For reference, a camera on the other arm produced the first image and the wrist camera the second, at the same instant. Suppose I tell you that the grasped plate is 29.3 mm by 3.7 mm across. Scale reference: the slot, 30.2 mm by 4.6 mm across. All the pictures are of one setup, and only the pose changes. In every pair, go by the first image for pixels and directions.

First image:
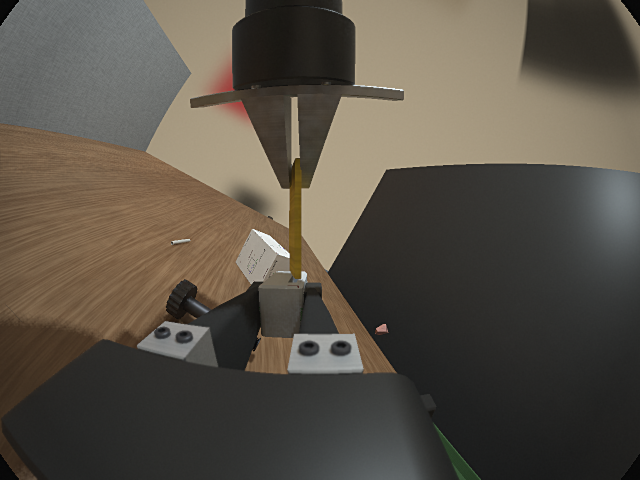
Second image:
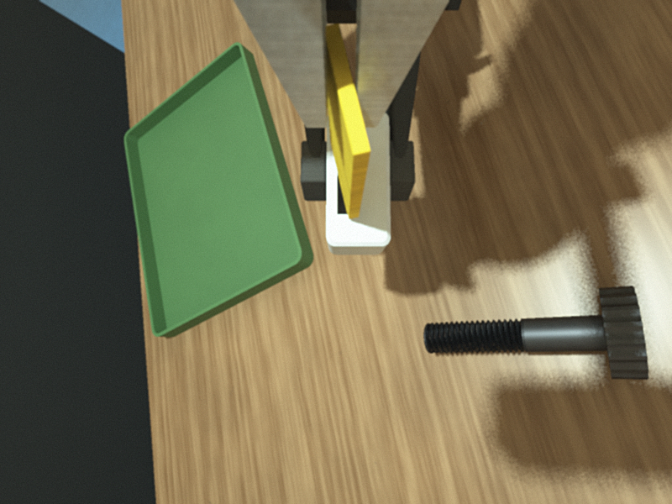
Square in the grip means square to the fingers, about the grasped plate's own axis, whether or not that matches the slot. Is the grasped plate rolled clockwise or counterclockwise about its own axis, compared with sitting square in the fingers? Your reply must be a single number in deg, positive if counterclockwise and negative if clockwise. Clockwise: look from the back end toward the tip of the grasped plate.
+13
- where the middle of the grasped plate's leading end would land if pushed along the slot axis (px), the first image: (294, 276)
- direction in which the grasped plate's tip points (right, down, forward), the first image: [0.00, 1.00, 0.03]
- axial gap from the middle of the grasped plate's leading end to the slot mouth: 1.5 mm

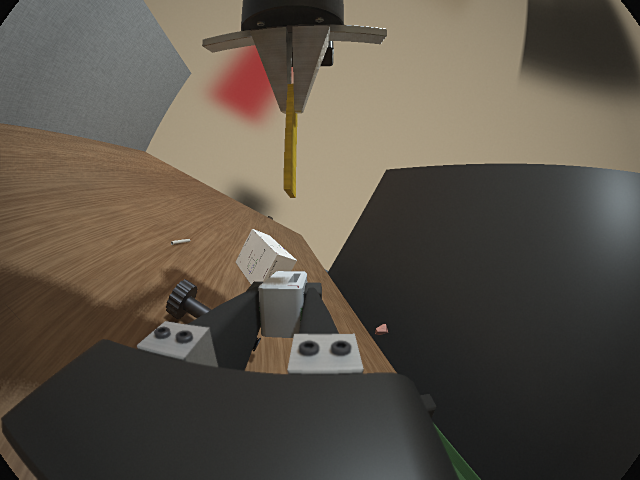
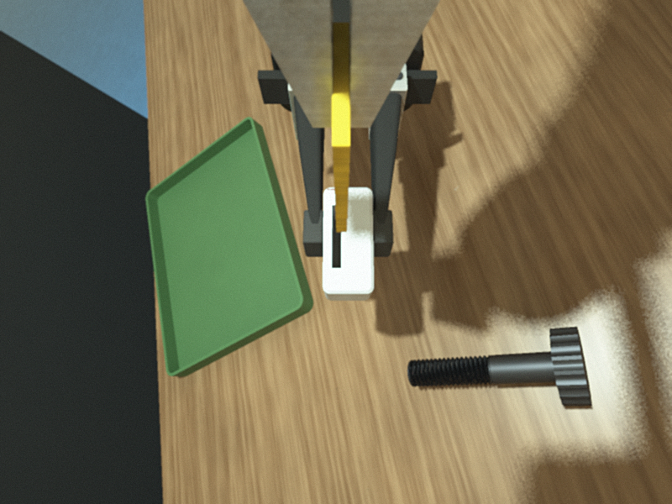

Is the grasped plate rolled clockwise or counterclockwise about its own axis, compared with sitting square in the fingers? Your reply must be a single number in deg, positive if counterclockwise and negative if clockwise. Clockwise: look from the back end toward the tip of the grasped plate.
0
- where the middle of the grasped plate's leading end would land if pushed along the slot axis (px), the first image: (290, 278)
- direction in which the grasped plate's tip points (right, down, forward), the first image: [0.00, 1.00, 0.02]
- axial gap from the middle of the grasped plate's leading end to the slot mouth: 49.0 mm

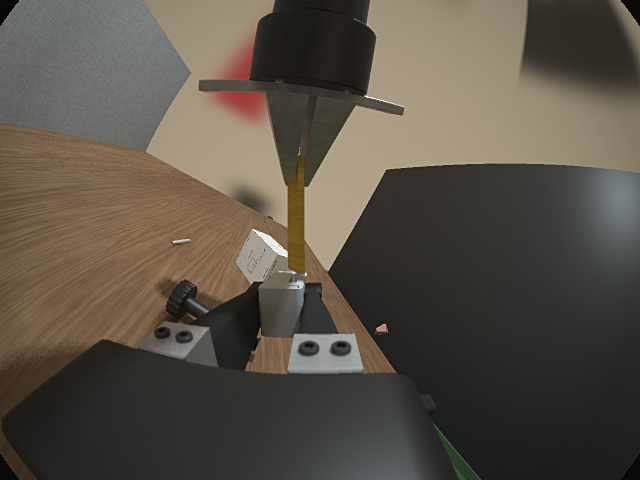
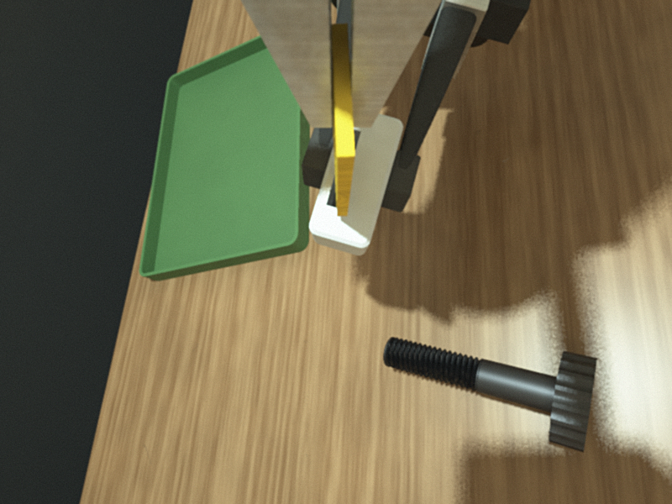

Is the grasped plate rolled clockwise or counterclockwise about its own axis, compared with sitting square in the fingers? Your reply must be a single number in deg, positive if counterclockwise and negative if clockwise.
+3
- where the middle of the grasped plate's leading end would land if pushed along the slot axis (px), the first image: (295, 276)
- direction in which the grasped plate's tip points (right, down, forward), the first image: [0.01, 1.00, 0.02]
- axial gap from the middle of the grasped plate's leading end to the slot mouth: 3.4 mm
